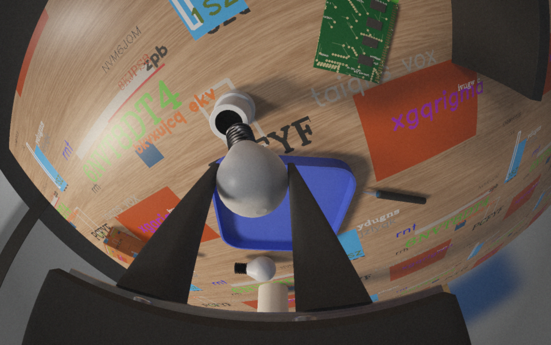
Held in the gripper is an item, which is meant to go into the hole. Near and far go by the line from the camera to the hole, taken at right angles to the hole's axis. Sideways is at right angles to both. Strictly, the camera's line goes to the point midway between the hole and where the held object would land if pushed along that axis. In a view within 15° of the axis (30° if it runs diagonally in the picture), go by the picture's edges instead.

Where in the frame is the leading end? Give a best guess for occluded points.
[238, 133]

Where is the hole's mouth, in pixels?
[228, 123]

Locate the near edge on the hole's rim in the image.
[233, 110]

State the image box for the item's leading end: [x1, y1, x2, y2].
[226, 123, 251, 142]

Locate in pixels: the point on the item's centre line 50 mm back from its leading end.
[258, 201]

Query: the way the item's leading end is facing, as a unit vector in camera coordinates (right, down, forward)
[-0.29, -0.74, 0.60]

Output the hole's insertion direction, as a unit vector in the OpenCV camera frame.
[0.00, -0.61, 0.80]

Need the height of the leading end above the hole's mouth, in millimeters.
5.2 mm

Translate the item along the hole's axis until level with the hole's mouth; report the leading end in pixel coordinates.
[240, 129]

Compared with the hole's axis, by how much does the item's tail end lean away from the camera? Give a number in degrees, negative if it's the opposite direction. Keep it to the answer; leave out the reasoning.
+4.9

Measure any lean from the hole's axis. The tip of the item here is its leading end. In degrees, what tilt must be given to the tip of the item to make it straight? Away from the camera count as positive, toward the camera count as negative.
+4.9°

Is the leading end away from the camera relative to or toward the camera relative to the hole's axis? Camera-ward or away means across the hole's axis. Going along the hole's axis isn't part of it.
away
